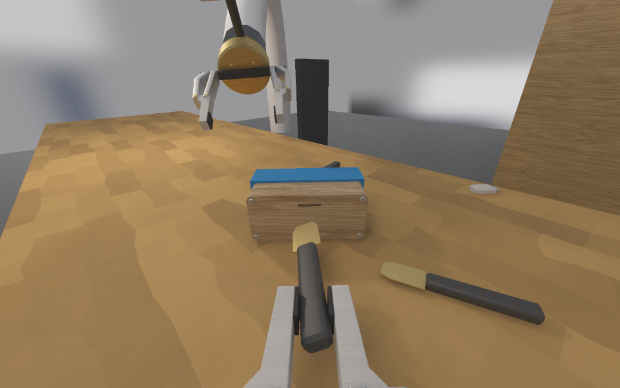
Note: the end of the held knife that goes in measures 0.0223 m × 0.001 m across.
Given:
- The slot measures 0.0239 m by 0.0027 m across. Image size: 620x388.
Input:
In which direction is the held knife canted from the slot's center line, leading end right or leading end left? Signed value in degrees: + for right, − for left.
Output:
-4
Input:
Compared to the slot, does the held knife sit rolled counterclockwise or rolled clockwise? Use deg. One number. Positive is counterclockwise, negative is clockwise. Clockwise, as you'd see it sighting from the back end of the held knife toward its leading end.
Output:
+19
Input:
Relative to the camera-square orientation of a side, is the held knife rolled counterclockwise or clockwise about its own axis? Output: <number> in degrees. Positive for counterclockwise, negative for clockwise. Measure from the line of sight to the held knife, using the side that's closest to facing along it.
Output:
+15
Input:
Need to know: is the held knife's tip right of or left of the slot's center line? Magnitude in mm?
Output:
left, 4.3 mm
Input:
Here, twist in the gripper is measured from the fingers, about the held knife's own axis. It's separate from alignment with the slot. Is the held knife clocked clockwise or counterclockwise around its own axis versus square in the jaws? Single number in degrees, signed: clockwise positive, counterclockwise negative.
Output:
-19
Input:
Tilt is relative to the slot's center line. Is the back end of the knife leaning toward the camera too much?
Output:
Yes
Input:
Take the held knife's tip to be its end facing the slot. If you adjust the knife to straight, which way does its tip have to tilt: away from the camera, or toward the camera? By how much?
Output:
Toward the camera, 4 degrees
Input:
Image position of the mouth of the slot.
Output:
[309, 205]
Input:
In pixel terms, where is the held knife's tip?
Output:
[304, 224]
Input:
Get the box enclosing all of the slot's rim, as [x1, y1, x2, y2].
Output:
[297, 203, 321, 206]
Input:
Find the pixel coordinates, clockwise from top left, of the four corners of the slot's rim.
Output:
[297, 204], [321, 203], [321, 206], [297, 206]
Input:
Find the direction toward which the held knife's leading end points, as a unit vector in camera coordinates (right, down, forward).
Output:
[-0.07, -0.37, 0.92]
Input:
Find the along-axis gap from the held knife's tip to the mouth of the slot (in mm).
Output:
35.0 mm
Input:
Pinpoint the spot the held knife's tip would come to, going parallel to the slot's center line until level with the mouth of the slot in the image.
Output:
[305, 205]
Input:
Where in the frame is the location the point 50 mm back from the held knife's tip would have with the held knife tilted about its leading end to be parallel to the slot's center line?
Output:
[303, 263]
